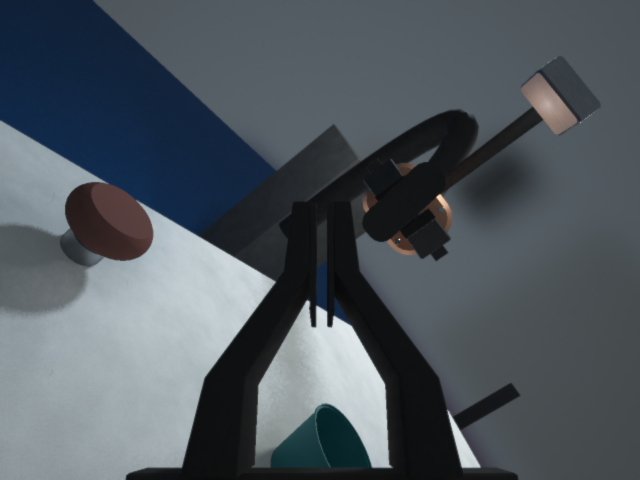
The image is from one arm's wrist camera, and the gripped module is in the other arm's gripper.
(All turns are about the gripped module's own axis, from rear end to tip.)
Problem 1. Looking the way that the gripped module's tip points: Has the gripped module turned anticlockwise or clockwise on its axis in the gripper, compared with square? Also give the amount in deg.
Clockwise, 6°
